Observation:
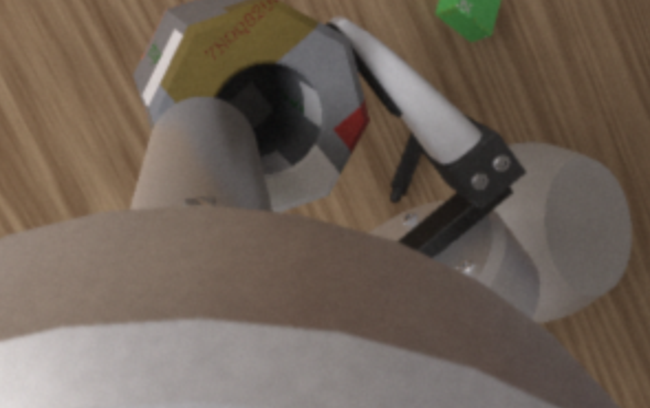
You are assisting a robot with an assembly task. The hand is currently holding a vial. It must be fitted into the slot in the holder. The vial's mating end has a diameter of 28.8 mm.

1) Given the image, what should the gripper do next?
Tilt the vial's tail end 8 degrees to the right, pivoting on its leading end. Move the vial 1.78 cm to the right and 0.73 cm toward the top of the picture. Then push it straight in.
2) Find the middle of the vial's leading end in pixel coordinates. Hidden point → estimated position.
[202, 149]
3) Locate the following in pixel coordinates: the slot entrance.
[267, 120]
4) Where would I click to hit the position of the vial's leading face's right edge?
[250, 150]
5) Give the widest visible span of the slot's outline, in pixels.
114 px
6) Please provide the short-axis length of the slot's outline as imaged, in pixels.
108 px
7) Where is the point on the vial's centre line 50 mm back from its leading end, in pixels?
[201, 196]
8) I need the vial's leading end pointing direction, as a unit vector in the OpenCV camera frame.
[0.02, -0.30, 0.95]
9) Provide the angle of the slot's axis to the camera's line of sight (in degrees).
15 degrees
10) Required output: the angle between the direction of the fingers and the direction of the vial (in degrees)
0 degrees
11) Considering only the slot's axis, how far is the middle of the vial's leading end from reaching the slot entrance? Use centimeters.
0.19 cm
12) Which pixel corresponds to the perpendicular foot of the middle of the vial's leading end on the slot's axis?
[268, 121]
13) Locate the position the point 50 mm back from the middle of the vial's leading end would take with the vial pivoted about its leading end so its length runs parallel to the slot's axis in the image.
[232, 196]
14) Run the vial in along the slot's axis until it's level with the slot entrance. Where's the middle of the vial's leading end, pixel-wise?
[201, 148]
